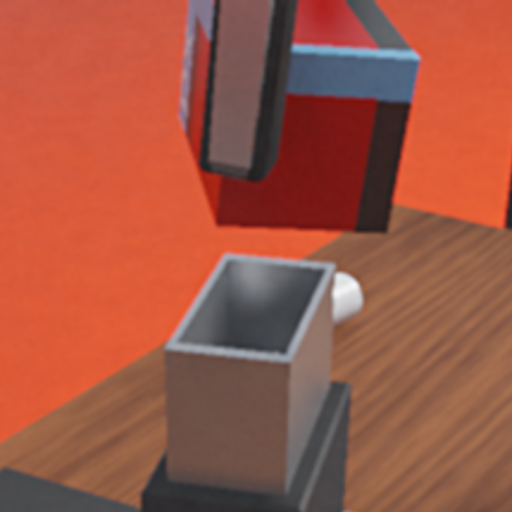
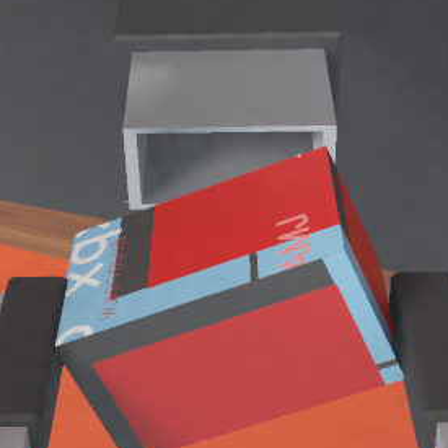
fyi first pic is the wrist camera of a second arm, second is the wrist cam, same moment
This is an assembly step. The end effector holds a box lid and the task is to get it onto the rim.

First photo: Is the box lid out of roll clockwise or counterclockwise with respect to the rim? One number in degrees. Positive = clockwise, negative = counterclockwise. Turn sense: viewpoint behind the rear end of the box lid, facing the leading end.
-22
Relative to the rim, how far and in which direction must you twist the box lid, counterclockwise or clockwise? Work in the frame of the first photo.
Twist it 22° clockwise.
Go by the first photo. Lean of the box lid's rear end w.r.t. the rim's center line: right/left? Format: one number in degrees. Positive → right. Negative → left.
6
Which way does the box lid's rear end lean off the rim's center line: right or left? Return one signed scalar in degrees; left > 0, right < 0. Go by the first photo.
-6
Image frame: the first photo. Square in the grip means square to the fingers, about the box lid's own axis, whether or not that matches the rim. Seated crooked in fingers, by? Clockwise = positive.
-22°
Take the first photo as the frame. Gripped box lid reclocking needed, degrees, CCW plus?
-22°
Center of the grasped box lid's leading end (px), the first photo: (275, 172)
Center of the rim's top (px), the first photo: (255, 304)
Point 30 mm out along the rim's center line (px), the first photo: (260, 53)
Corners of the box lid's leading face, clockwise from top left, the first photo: (178, 118), (326, 126), (387, 235), (214, 228)
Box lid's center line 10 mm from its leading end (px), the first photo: (287, 86)
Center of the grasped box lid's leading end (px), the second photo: (228, 246)
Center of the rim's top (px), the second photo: (230, 168)
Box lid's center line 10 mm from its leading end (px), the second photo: (229, 304)
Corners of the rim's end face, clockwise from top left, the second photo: (122, 128), (336, 125), (332, 206), (129, 209)
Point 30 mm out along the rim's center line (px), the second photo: (234, 347)
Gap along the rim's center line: 16.5 mm
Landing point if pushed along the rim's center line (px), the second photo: (226, 157)
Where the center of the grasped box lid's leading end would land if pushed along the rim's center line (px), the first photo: (272, 304)
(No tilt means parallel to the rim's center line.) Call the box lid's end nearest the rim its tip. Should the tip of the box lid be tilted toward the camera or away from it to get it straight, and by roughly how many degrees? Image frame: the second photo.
Toward the camera, 6°
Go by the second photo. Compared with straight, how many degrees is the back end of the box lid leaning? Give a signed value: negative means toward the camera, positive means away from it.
-6°
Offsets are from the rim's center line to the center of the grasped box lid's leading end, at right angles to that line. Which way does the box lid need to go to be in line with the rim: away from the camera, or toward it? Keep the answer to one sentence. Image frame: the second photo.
It needs to go away from the camera.
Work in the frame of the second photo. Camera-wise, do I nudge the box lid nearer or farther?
farther
